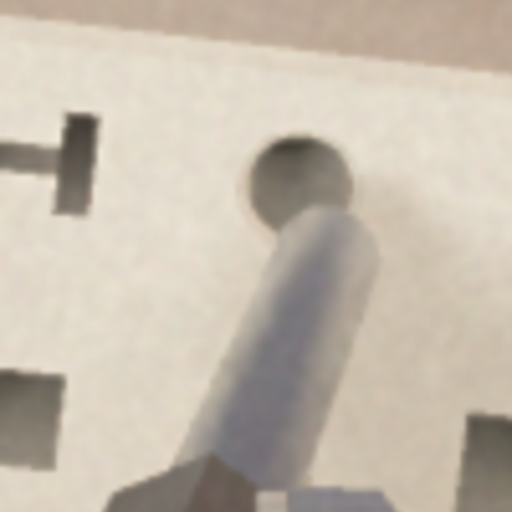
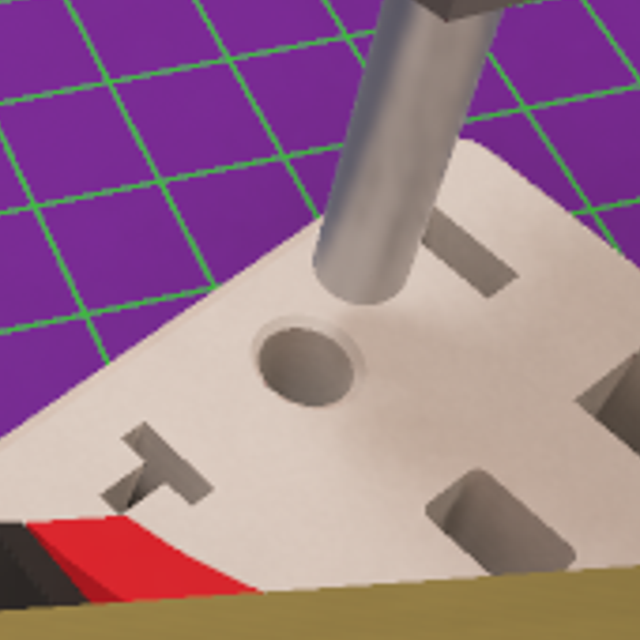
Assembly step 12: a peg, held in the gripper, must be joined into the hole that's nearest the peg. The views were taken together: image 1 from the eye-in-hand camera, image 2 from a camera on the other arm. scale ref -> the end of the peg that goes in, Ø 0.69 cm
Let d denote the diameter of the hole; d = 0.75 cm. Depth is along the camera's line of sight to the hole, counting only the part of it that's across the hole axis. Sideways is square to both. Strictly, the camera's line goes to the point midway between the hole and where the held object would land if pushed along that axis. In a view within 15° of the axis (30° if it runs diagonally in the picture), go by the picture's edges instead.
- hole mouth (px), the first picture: [300, 190]
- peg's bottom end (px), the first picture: [327, 257]
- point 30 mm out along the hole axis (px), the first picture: [327, 369]
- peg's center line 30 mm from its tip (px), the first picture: [246, 456]
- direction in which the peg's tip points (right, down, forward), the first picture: [0.19, -0.10, 0.98]
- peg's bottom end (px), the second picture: [360, 264]
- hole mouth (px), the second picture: [308, 361]
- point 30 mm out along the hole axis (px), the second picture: [421, 125]
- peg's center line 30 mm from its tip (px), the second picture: [427, 51]
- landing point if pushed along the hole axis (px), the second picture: [317, 354]
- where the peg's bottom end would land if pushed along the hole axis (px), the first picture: [316, 191]
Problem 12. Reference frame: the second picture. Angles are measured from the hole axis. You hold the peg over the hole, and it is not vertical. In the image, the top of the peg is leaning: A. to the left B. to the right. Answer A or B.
A
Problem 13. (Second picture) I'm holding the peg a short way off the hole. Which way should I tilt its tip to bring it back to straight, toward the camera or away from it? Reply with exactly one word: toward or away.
toward
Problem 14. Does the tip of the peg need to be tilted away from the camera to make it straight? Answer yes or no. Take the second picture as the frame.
no
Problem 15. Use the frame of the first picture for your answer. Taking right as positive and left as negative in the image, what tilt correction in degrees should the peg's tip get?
-12°
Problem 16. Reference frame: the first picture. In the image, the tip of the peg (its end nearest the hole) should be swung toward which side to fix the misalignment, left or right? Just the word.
left
